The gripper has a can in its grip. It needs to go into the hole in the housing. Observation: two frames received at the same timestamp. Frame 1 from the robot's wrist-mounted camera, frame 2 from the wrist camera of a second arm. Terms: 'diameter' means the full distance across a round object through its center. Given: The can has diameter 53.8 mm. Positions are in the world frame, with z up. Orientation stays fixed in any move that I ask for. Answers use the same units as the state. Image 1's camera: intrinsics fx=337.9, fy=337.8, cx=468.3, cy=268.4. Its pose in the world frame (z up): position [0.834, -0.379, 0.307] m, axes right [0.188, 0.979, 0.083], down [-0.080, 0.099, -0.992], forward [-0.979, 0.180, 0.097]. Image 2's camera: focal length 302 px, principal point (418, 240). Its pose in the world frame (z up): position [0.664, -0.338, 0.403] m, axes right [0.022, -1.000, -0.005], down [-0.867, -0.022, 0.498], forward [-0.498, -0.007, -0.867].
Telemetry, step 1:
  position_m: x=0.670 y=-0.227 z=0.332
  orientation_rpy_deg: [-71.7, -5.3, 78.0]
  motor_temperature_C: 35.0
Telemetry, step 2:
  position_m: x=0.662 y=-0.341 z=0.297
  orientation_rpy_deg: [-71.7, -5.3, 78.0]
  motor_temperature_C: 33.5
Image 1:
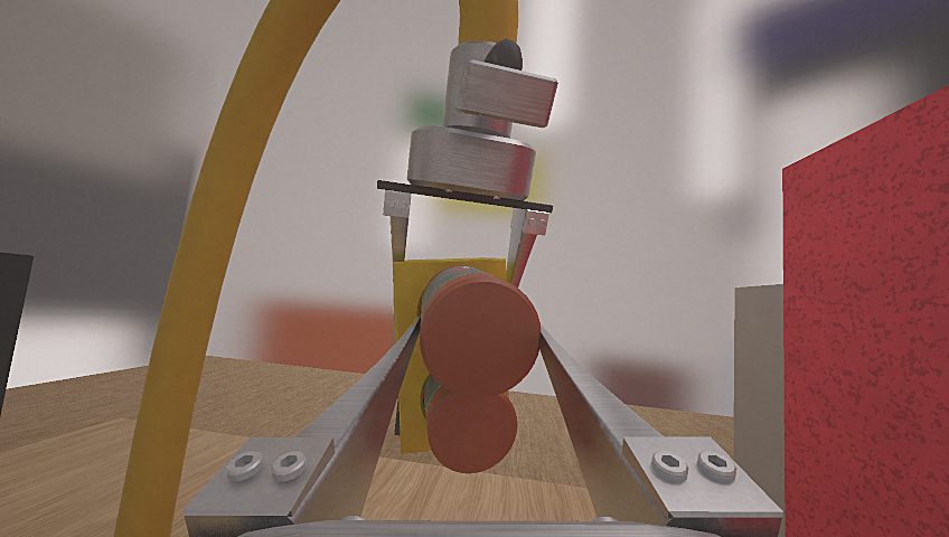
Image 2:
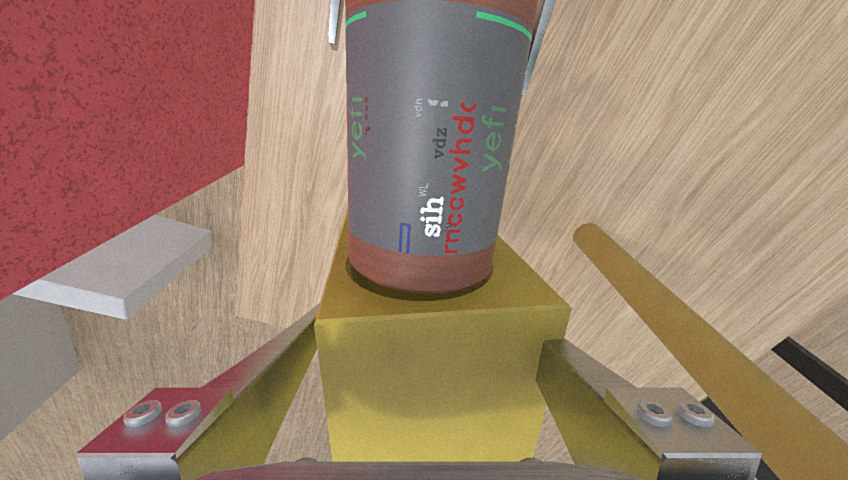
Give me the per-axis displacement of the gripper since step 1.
x=-0.008 y=-0.114 z=-0.035
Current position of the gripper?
x=0.662 y=-0.341 z=0.297
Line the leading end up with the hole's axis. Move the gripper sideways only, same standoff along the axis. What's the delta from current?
x=-0.001 y=0.000 z=-0.006
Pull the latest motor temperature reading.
33.5 C
